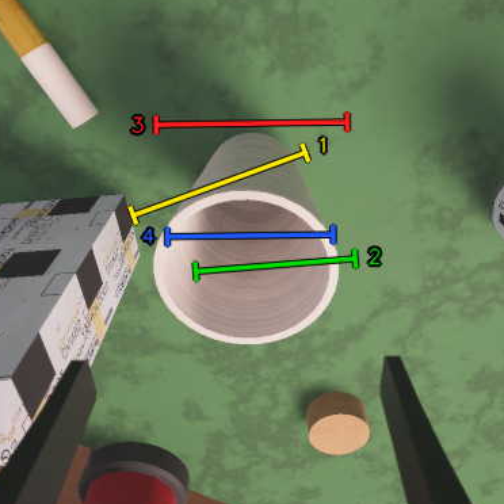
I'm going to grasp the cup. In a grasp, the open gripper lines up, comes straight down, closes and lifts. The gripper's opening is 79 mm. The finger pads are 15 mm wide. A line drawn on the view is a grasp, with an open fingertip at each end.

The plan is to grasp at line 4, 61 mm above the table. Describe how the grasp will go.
It's held firmly, and lifts cleanly.
